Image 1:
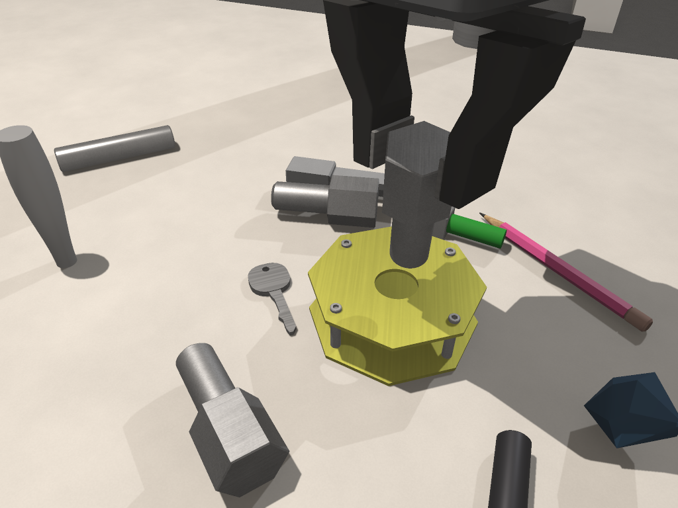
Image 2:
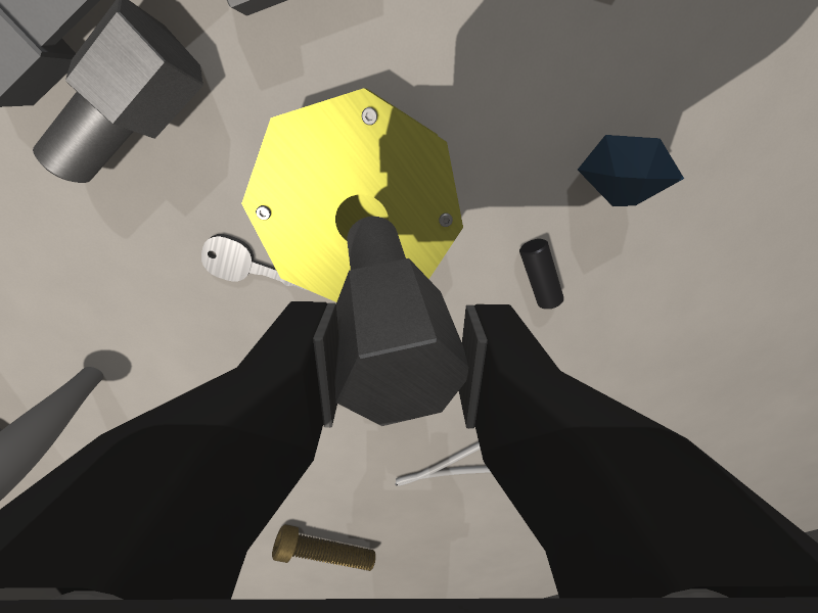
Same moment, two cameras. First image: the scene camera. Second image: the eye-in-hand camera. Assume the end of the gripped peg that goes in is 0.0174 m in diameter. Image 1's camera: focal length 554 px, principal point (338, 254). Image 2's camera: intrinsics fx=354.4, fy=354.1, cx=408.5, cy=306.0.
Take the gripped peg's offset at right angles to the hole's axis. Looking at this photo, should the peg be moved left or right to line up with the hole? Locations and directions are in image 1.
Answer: It should be moved left.
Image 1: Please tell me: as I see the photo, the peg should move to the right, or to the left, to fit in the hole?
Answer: To the left
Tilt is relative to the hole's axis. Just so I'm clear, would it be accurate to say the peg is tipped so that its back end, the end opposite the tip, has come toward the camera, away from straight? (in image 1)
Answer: Yes
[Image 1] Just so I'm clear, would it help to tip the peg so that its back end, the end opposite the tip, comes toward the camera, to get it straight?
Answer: No
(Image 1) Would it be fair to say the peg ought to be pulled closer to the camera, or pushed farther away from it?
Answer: pushed
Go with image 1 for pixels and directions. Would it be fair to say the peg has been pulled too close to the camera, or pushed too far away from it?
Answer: pulled
